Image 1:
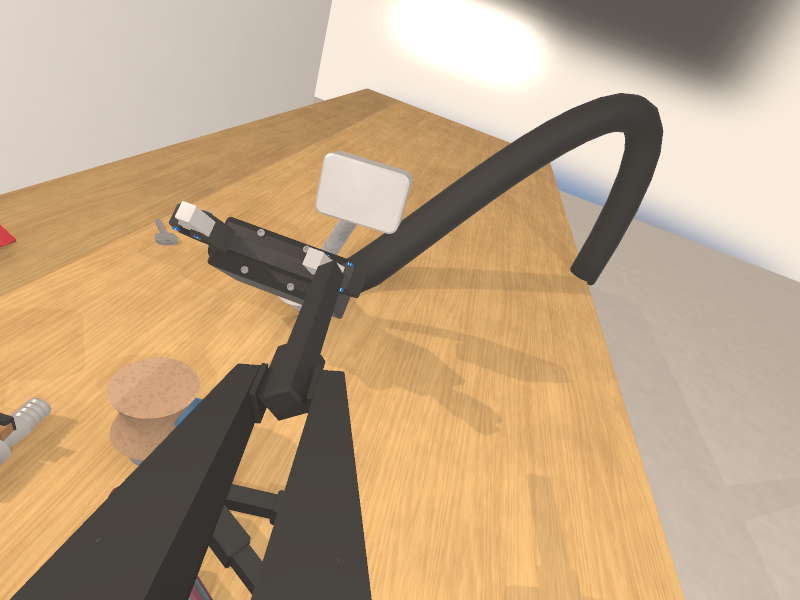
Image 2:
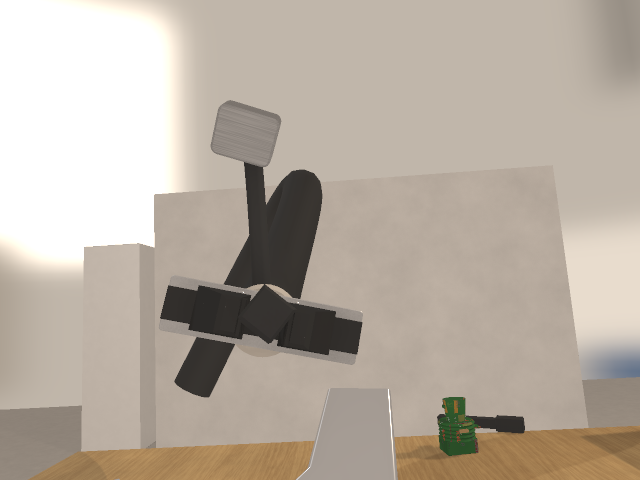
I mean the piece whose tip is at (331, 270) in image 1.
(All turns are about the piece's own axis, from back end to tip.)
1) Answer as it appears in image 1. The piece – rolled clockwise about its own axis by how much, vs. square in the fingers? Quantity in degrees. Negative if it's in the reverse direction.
-27
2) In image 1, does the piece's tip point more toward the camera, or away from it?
Away
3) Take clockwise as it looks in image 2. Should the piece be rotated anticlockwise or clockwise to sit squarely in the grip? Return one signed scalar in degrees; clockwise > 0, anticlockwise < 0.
-27
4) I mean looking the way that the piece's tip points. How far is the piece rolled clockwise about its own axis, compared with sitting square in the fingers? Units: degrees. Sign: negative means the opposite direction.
-27
